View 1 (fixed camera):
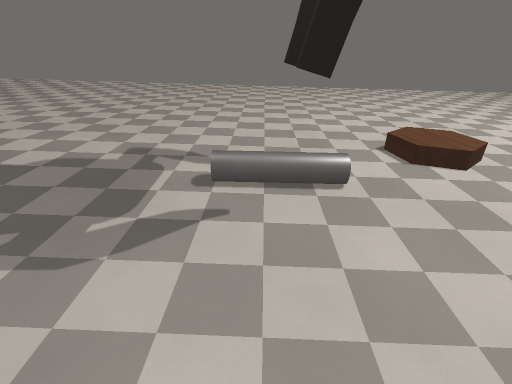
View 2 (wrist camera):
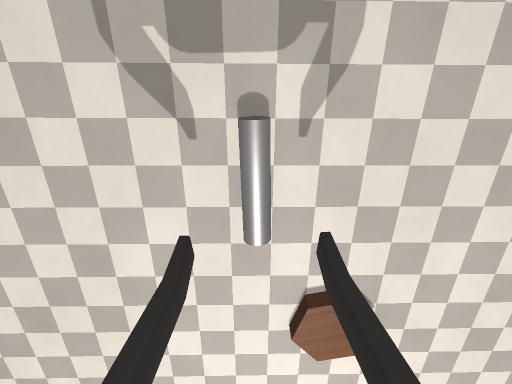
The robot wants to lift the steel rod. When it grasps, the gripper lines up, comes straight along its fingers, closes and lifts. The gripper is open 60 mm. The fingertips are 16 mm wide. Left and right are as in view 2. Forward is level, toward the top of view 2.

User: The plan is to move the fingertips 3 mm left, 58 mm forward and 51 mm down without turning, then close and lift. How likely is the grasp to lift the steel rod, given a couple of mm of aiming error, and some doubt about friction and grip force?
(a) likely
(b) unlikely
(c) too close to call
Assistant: b

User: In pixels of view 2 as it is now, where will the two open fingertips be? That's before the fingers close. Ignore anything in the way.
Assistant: [195, 109] and [300, 106]

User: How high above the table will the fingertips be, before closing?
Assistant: 18 mm

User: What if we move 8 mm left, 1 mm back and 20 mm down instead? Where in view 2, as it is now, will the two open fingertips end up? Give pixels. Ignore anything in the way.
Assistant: [186, 227] and [295, 224]

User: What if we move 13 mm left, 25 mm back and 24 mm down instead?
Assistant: [182, 259] and [282, 256]

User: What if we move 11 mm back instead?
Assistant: [194, 265] and [315, 262]

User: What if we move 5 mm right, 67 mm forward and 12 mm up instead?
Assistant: [180, 97] and [359, 93]
